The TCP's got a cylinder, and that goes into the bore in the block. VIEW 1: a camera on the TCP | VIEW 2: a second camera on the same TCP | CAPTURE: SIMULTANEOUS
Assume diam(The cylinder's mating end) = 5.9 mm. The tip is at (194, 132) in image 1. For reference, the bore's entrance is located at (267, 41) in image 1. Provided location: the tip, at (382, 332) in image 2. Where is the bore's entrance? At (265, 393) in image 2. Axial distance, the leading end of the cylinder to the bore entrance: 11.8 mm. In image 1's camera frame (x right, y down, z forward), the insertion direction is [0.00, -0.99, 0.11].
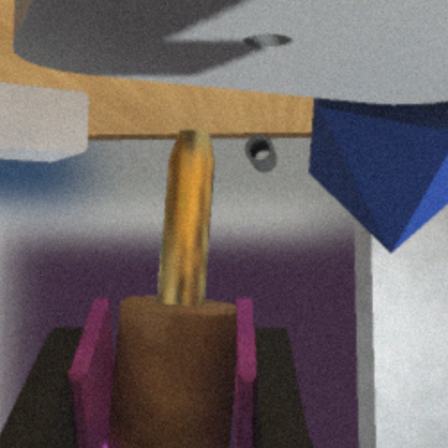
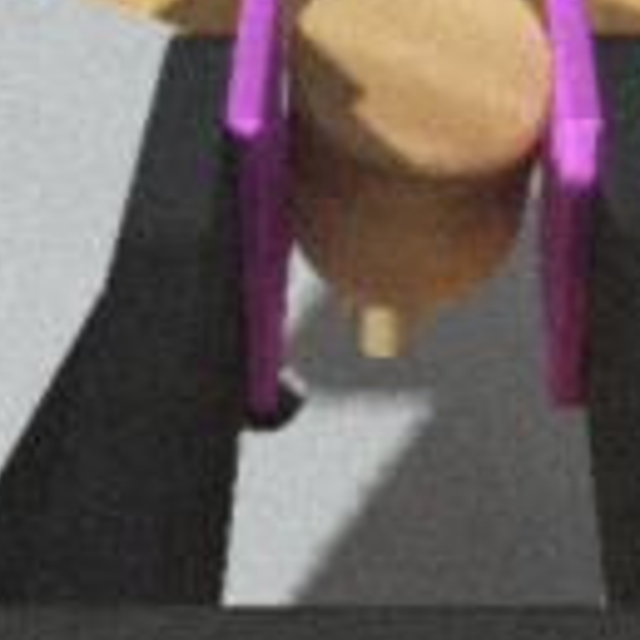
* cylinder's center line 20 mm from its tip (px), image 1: (181, 290)
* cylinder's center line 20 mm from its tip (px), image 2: (401, 214)
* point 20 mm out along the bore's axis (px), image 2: (245, 291)
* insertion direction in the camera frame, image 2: [0.00, 0.51, 0.86]
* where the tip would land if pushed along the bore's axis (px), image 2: (385, 389)
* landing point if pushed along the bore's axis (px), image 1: (194, 42)
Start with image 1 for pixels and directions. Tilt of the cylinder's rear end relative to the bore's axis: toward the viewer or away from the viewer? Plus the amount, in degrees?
0°
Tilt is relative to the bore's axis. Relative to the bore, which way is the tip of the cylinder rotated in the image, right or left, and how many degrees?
Right, 4 degrees
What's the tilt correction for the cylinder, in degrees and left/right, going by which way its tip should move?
4° left
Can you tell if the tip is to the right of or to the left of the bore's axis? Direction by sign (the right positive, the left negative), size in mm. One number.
-9.4
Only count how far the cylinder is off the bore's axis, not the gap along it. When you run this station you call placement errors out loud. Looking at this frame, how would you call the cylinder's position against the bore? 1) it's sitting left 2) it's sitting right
1
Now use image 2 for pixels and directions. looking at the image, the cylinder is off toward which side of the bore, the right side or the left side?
the right side
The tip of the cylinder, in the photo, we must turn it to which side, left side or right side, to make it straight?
right
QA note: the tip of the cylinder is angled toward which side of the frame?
Left
